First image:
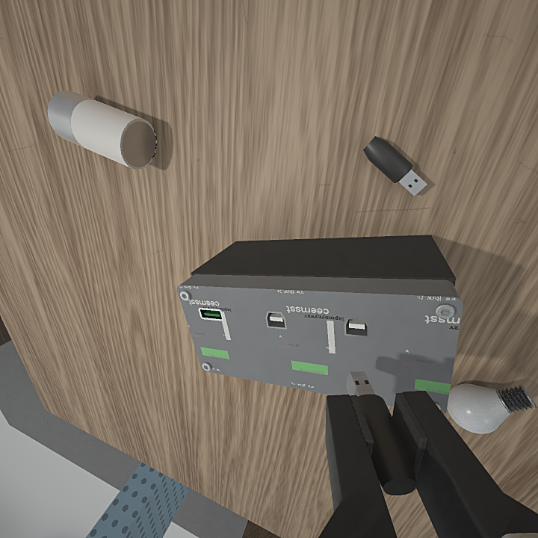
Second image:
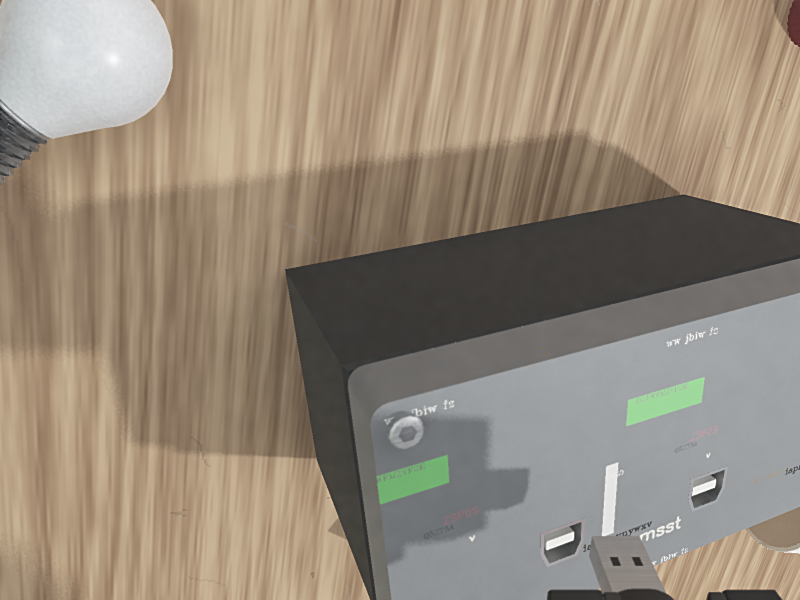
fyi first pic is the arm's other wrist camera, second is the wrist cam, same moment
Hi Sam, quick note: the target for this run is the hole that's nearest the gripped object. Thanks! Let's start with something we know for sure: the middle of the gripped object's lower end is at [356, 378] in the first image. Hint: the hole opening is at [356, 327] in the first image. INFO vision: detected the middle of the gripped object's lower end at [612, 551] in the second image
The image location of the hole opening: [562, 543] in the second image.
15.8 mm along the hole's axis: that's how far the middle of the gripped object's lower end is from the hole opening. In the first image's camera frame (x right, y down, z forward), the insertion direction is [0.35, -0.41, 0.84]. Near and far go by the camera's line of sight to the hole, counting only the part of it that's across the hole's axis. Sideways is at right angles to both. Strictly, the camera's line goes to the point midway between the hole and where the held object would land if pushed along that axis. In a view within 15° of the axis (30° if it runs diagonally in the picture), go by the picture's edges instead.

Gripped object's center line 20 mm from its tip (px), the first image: [375, 425]
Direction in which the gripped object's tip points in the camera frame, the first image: [0.00, -0.39, 0.92]
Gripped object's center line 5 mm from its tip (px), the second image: [621, 575]
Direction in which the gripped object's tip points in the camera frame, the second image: [0.00, -0.39, 0.92]
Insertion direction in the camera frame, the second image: [-0.35, -0.34, 0.87]
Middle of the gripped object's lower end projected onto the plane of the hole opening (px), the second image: [560, 494]
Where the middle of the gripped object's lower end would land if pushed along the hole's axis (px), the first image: [359, 351]
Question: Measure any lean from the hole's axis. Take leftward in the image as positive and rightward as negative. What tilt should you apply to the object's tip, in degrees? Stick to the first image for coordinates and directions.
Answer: -20.5°
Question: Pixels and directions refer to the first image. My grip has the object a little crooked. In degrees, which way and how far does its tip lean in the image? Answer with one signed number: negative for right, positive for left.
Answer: 20.5°
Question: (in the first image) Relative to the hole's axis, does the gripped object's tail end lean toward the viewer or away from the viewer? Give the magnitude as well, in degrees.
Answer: 1.7° toward
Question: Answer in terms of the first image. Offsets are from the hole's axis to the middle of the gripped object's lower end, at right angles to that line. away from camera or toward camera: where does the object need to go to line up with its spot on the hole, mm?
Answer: toward camera, 13 mm
